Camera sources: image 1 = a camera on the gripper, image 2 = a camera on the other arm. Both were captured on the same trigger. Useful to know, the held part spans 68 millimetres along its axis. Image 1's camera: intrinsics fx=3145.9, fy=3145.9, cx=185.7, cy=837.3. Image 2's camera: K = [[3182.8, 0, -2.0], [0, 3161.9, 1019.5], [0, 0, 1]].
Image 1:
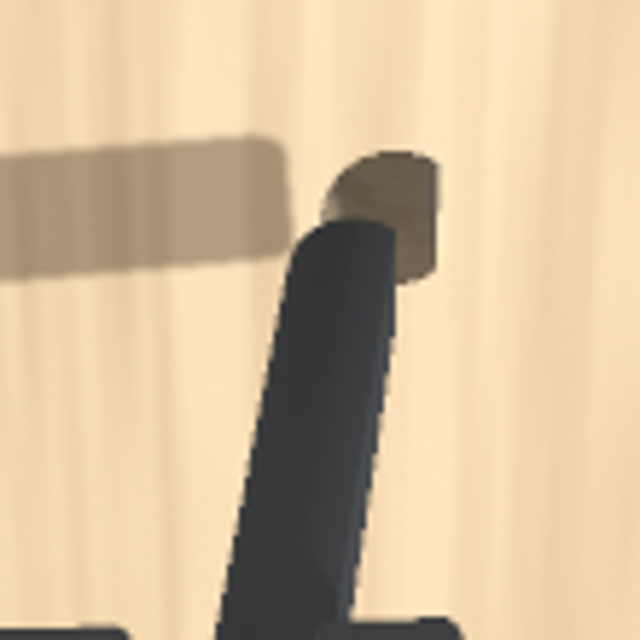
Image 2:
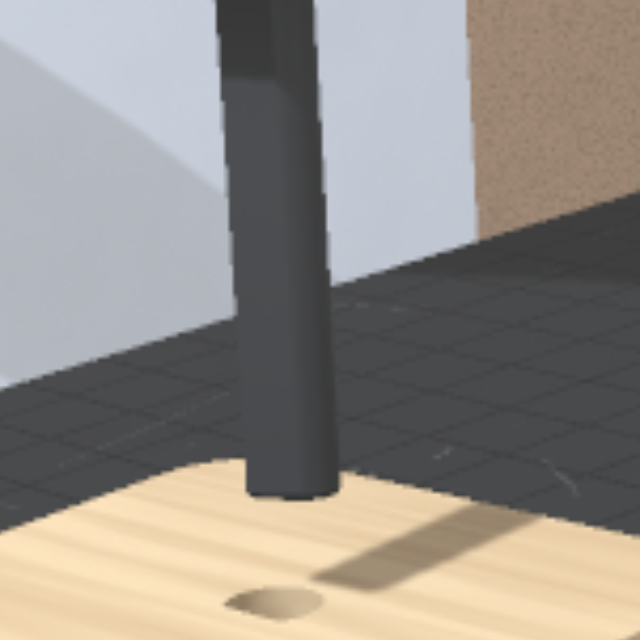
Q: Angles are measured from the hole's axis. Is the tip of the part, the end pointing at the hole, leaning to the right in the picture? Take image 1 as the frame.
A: Yes

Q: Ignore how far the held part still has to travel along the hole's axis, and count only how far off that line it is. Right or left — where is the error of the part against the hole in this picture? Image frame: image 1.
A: Left

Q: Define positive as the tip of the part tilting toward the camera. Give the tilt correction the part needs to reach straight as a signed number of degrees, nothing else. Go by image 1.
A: -6

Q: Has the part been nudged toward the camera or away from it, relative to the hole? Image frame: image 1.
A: Toward it
